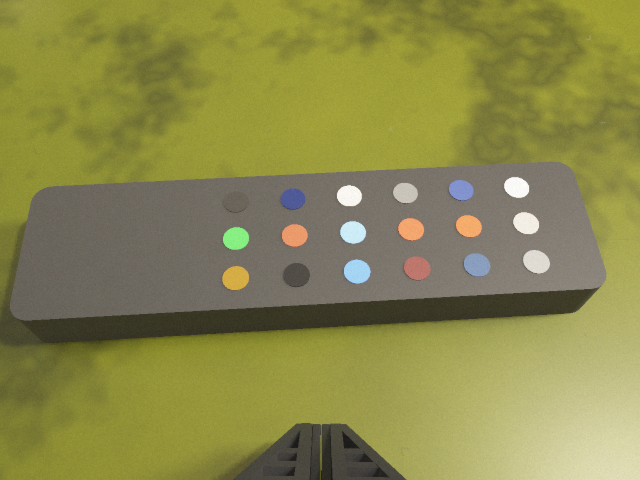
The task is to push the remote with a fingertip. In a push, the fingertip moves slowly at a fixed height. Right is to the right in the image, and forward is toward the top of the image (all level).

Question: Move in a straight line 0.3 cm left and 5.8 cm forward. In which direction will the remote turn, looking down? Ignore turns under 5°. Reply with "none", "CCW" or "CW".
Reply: none
